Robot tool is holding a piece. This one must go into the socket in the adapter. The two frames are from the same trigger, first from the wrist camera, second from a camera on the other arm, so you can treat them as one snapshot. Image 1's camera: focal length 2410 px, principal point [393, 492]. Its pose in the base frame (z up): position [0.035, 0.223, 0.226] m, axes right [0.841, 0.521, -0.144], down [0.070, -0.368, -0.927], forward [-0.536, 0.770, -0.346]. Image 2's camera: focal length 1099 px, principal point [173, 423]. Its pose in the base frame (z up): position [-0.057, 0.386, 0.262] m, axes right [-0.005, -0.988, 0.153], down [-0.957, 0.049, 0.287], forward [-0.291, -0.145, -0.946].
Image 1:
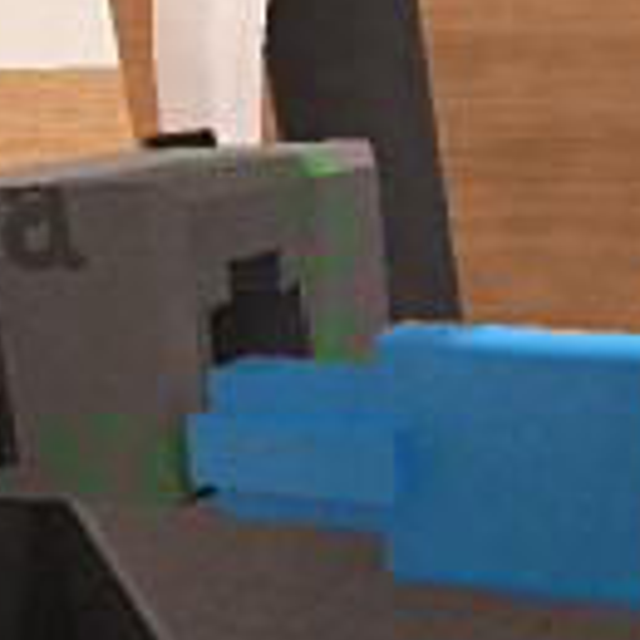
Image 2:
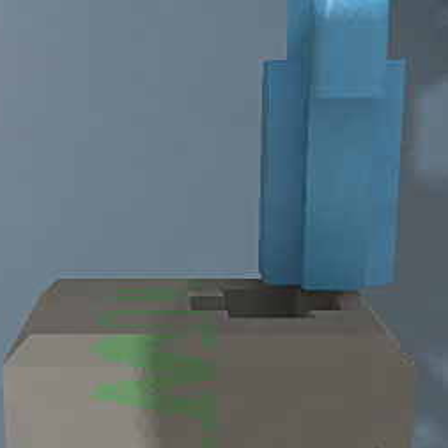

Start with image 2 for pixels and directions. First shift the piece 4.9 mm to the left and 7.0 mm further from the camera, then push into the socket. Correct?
Not yet. That move goes the wrong way. Swing the piece's back end 3 deg nearer to the camera, pivoting on its tip. Move the piece 4.9 mm to the left and 7.0 mm nearer to the camera. Then guide it straight in.
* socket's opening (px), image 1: [262, 336]
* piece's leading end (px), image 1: [231, 433]
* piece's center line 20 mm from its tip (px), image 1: [456, 454]
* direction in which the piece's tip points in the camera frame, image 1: [-0.84, -0.09, 0.54]
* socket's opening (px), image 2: [264, 300]
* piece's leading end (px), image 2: [323, 280]
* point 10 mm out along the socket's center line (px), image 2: [267, 177]
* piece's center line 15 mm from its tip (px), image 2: [330, 103]
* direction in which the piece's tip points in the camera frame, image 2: [0.00, 0.96, 0.27]
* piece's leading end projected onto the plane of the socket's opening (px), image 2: [323, 285]
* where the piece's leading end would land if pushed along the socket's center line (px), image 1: [226, 433]
